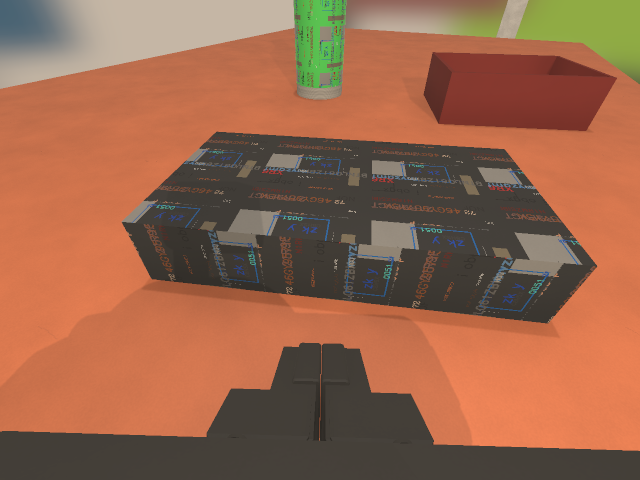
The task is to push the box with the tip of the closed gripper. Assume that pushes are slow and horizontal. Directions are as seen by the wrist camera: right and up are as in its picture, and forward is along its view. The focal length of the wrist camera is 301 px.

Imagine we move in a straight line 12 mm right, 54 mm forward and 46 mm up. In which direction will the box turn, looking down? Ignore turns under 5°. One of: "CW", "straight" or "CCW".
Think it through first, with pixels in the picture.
The push goes from (321, 372) to (342, 250).
In the picture, it goes mostly up.
The center of mass is at (347, 207). Projected to the push's height, it's at (345, 220).
The push's line passes through the center of mass.
Pushing up, through the center of mass, slides it with almost no turn.
Answer: straight
